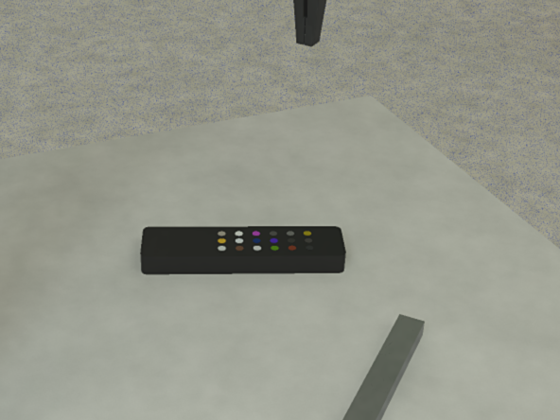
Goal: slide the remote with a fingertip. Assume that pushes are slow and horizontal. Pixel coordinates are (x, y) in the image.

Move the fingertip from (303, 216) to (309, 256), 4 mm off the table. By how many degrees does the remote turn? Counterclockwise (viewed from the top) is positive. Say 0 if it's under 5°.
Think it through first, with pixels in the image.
In the image, it goes mostly down.
The center of mass is at (243, 249). Projected to the push's height, it's at (243, 254).
The push's line passes right of the center of mass.
Pushing down, right of the center of mass, turns it clockwise.
Answer: -18
